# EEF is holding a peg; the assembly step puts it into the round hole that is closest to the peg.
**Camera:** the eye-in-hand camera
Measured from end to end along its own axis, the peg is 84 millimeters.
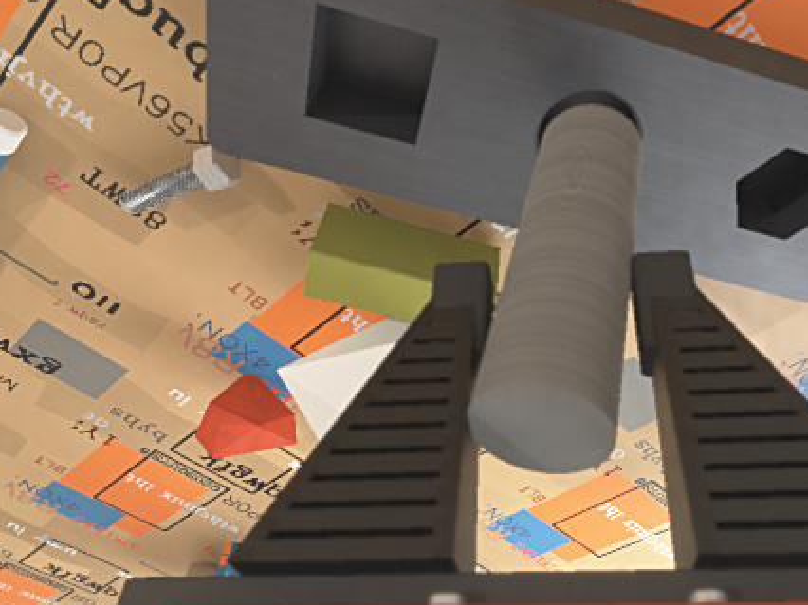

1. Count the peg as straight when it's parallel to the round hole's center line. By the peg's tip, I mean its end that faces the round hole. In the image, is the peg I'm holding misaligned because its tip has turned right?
Yes
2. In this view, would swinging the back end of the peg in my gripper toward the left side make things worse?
Yes
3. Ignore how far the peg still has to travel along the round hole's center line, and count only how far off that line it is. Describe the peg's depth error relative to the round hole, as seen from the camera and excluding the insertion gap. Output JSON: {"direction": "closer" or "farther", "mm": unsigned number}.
{"direction": "closer", "mm": 6.0}
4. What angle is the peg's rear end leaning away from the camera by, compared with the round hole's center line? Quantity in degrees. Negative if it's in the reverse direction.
3
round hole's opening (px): (587, 140)
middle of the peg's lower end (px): (591, 150)
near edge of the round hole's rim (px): (582, 93)
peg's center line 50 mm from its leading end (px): (565, 290)
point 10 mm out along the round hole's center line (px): (590, 159)
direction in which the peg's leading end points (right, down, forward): [0.18, -0.71, 0.68]
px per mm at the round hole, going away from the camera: 3.4
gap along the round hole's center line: 16.5 mm
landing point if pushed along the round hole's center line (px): (587, 119)
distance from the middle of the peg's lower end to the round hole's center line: 6.0 mm
